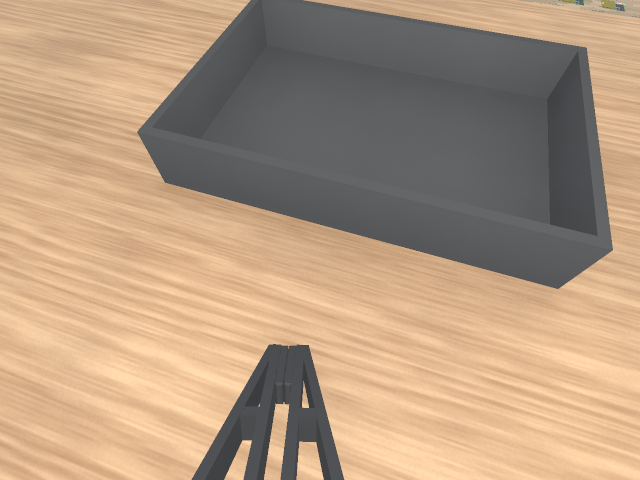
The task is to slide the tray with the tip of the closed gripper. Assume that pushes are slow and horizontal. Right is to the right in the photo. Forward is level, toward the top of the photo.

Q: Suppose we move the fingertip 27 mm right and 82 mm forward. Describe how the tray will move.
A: It slides along with almost no turn.

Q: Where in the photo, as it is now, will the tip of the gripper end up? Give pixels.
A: [358, 167]
